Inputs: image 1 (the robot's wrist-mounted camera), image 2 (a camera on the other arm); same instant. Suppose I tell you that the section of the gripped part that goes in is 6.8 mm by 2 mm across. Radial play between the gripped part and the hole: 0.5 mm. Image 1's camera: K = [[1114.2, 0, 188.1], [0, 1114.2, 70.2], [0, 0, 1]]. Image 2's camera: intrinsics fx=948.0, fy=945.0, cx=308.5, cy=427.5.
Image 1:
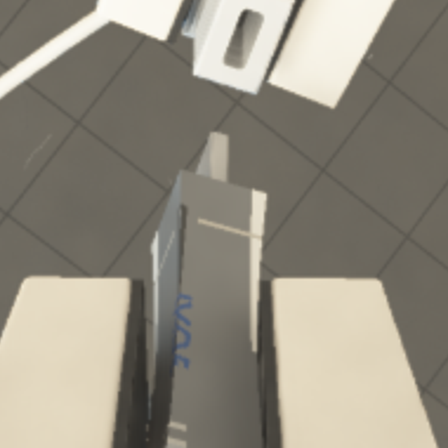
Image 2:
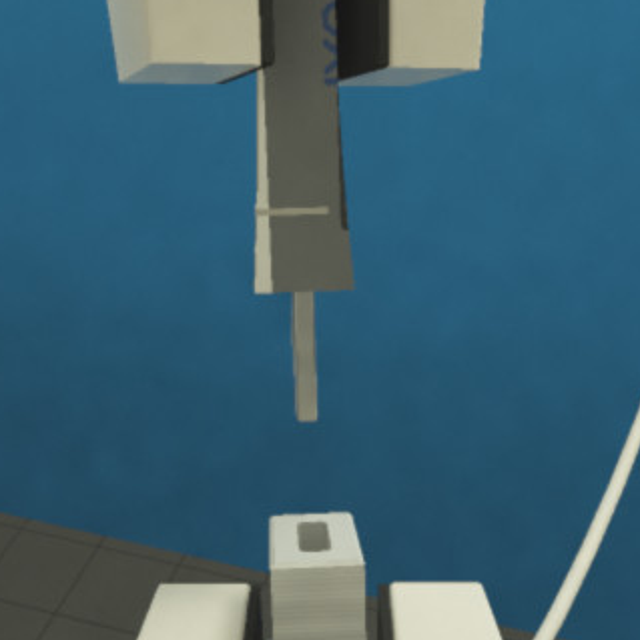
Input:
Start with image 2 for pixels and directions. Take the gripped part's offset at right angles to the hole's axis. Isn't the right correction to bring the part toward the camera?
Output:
Yes
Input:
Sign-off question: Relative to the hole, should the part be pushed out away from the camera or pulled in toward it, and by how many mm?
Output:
In toward the camera, 11.4 mm
